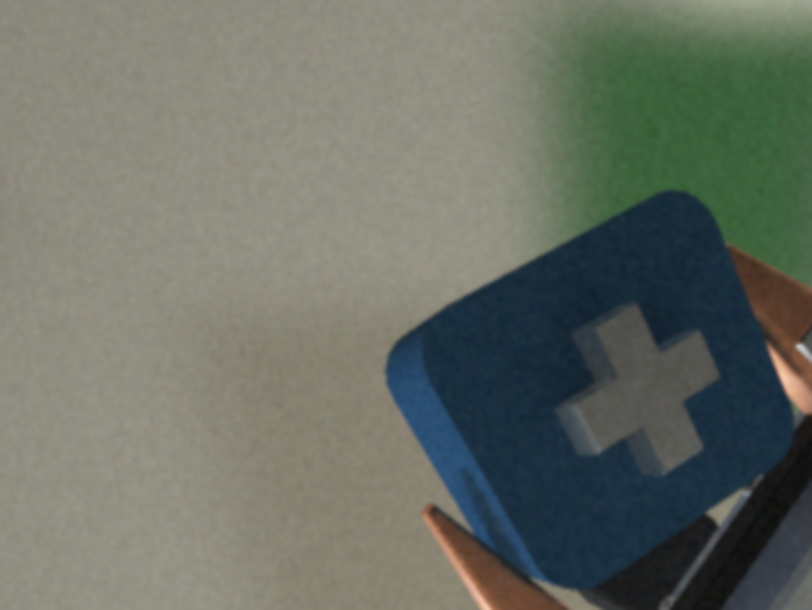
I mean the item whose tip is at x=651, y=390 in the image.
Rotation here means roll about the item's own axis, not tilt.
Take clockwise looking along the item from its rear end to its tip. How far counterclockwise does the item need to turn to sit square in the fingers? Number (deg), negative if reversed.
-21
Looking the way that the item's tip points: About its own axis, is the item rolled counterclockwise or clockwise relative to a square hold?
Counterclockwise
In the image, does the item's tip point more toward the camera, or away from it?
Toward
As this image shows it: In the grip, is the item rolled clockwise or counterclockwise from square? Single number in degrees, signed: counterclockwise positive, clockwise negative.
-21
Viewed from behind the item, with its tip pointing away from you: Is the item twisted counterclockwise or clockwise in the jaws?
Counterclockwise
